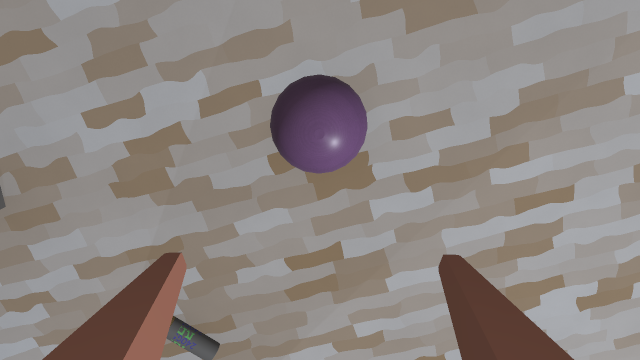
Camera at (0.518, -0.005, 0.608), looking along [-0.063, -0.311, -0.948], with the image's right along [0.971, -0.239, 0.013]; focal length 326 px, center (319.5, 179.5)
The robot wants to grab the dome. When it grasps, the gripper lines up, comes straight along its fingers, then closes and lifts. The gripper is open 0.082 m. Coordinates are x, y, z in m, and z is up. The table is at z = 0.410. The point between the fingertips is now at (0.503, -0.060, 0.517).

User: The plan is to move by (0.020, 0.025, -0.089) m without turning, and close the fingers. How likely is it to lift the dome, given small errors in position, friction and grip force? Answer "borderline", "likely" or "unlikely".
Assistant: borderline
